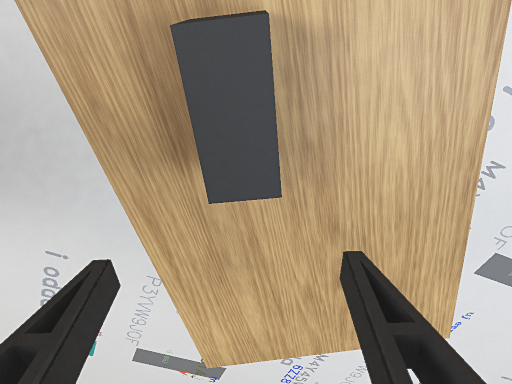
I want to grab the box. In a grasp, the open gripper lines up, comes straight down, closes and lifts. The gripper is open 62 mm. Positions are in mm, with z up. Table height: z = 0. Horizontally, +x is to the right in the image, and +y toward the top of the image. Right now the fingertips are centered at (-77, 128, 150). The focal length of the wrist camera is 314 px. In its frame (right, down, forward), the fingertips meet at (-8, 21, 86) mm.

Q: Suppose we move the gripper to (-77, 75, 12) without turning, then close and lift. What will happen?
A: The fingers miss it, and close on air.

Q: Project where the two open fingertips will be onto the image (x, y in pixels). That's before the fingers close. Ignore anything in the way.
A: (202, 185) and (286, 182)

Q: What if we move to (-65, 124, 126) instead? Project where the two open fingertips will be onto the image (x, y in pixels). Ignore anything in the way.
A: (179, 230) and (357, 224)

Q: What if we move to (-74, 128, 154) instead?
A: (121, 284) and (356, 277)
